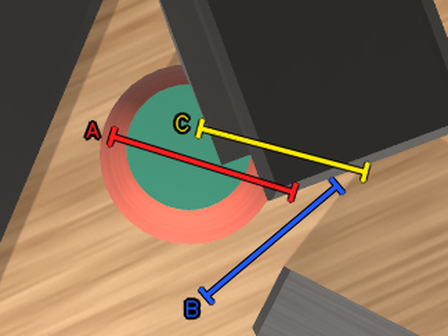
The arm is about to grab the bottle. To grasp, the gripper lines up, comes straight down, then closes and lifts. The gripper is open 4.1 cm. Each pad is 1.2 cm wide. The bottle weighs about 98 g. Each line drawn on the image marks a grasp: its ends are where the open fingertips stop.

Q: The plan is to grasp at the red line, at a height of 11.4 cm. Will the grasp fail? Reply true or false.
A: true
